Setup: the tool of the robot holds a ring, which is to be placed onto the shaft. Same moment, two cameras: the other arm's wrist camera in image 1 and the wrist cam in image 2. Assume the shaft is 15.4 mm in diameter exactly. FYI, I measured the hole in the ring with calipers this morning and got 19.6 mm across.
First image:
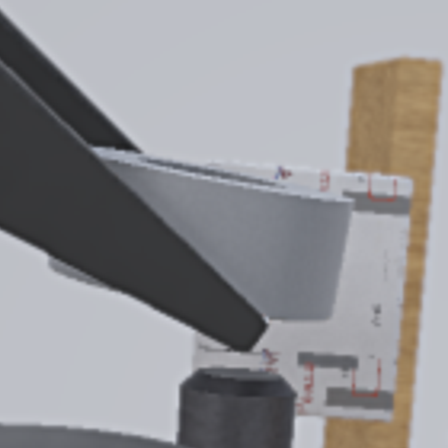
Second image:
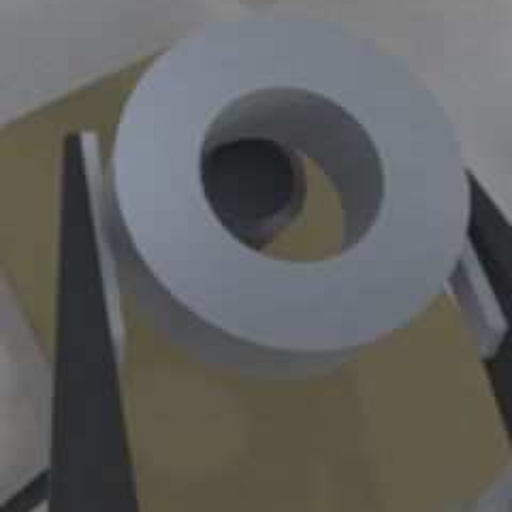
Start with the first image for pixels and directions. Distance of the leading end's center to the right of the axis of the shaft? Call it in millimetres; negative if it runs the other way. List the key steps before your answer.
Leading end at x=191, y=291, shaft at x=240, y=373
Gap along the axis ≈ 10.1 mm
Pushed straight on, it lands at x=186, y=367
Its miss has a component of 53.5 px to the left
Scale that way ≈ 7.65 px/mm
Offset = 53.5 / 7.65 = 7.0 mm
So: -7.0
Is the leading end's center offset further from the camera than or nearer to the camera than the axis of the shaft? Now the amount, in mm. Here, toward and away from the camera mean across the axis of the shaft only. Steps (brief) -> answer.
The first image: leading end at x=191, y=291, shaft at x=240, y=373
The second image: leading end at x=260, y=216, shaft at x=249, y=176
Let g be the gap along the axis, d the offset away from the first image's camera, and s the offset to the right in the first image
s ≈ -7.0 mm
In the first image it looks 10.2 mm out along the axis: 0.99 g + 0.12 d = 10.2
In the second image it looks -2.8 mm out along the axis: 0.3 g - 0.69 d + 0.66 s = -2.8
Solving: g = 10.1 mm, d = 1.7 mm
So: 1.7 mm further
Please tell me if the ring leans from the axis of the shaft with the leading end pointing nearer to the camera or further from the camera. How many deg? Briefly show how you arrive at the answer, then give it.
If it were straight, the ring would be seen about 85° from end-on
It's seen about 84° from end-on
Its back end leans 85 - 84 = 1° nearer to the camera, so its leading end points further from the camera
So: 1° further
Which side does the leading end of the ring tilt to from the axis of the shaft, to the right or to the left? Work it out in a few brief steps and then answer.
Leading end at x=191, y=291
10 mm back along its center line: x=204, y=215
If it were straight, that would be at x=197, y=214
The difference has a component of 7.9 px to the right
At about 7.76 px/mm, that's 7.9 / 7.76 = 1.0 mm
Its back end leans asin(1.0 / 10) = 6° that way, so its leading end points to the left
So: Left
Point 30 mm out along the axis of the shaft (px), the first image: x=256, y=142
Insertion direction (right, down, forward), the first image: [-0.09, 0.98, 0.18]
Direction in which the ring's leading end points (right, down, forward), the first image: [-0.19, 0.96, 0.19]
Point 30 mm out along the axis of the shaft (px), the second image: x=305, y=110
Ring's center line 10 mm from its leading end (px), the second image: x=279, y=188
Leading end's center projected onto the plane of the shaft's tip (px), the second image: x=244, y=232
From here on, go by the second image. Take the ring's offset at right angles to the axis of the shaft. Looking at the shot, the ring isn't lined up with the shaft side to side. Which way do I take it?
Right
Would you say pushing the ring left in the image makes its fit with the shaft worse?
Yes
